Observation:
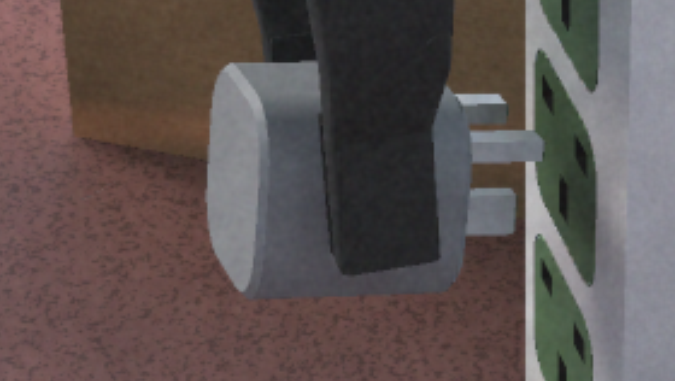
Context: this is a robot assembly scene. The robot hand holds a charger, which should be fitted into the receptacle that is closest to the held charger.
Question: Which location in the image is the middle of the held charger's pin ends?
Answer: (517, 174)

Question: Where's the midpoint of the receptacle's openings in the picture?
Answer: (564, 166)

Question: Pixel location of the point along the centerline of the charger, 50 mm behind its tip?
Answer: (260, 179)

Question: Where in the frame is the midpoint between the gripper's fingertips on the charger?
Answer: (353, 204)

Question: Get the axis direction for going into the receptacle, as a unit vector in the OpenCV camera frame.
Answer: [0.95, -0.15, 0.26]

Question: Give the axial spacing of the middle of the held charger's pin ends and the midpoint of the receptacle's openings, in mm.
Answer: 9.5 mm

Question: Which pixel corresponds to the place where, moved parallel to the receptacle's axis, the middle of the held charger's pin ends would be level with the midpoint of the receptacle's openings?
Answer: (565, 166)

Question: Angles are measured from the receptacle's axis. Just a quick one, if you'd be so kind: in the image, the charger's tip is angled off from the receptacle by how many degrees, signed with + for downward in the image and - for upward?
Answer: +8°

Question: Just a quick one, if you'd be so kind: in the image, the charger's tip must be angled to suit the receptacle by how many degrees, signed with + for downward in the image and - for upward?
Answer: -8°

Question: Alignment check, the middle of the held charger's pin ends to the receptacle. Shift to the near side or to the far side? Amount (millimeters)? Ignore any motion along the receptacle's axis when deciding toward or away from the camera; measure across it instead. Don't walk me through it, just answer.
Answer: Far side, 1.0 mm

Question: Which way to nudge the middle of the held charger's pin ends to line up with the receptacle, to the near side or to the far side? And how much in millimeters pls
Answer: Far side, 1.0 mm

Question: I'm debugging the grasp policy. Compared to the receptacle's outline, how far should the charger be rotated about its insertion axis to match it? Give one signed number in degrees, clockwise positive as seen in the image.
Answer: 13°

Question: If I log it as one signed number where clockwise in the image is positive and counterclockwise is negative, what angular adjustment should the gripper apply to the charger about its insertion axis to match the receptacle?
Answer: 13°

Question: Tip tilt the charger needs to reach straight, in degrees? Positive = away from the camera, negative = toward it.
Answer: -6°

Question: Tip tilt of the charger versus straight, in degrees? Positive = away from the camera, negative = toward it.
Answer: +6°

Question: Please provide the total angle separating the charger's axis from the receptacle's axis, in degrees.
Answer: 10 degrees
